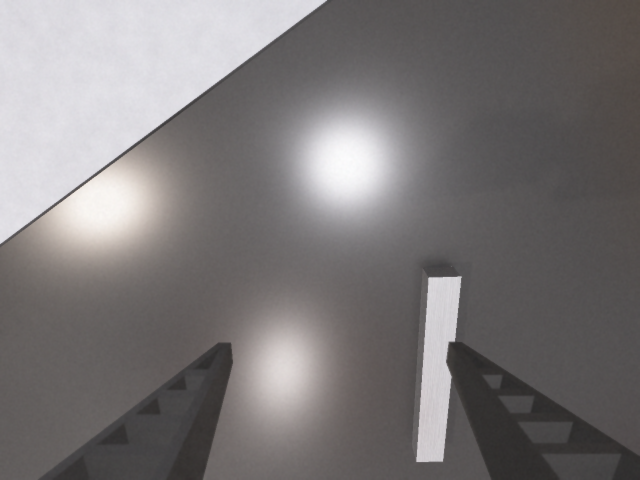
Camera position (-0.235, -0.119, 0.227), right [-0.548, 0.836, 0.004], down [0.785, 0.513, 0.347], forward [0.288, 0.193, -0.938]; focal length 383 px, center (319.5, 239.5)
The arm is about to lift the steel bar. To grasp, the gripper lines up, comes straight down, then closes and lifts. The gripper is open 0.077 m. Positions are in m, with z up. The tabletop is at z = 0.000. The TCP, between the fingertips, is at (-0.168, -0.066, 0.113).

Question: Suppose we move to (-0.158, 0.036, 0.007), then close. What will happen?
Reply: It's held firmly, and lifts cleanly.
